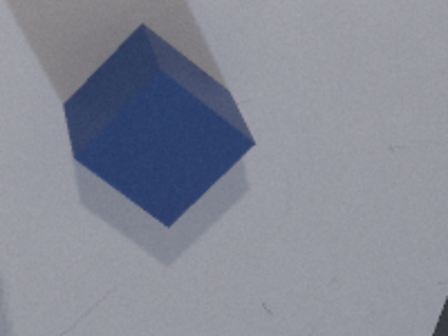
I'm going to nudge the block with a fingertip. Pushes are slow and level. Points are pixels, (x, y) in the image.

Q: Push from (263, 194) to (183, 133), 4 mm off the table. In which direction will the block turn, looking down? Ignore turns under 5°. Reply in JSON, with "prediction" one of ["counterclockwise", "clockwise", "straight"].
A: {"prediction": "straight"}

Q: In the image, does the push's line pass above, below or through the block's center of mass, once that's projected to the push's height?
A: Through it

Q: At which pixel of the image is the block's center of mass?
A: (155, 123)

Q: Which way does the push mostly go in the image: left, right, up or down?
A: left
